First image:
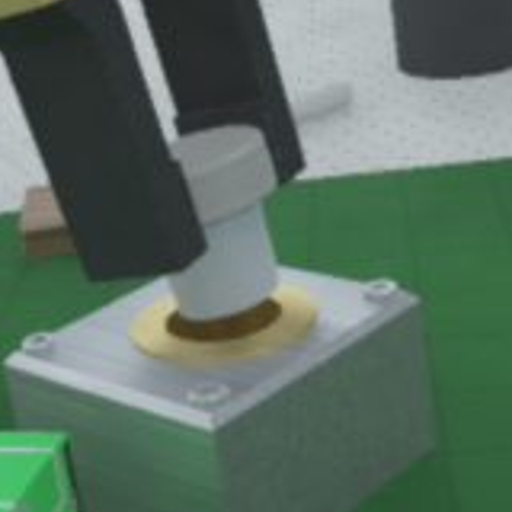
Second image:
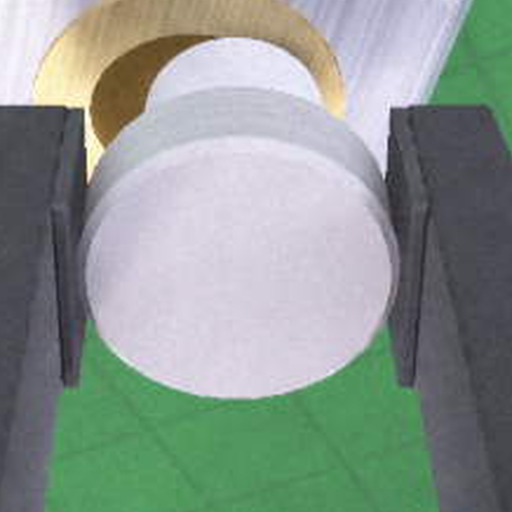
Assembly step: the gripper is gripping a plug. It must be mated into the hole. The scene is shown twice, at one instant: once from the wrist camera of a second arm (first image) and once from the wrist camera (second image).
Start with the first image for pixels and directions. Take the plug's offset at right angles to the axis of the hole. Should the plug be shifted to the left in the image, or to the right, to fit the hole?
It should be shifted to the left.

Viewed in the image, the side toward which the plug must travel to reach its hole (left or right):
Left

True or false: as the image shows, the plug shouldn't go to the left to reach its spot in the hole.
False

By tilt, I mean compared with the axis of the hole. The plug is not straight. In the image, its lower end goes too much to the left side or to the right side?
right

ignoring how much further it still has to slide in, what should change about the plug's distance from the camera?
make it closer

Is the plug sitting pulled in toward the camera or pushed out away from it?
Pushed out away from the camera, 5 mm.

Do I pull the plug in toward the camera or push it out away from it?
Pull it in toward the camera, 5 mm.

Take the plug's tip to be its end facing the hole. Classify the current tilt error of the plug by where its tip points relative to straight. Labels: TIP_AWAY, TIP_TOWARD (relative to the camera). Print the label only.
TIP_TOWARD

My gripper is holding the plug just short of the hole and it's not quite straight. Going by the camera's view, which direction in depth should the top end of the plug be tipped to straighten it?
Toward the camera

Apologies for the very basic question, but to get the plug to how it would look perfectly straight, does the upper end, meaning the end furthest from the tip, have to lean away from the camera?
No
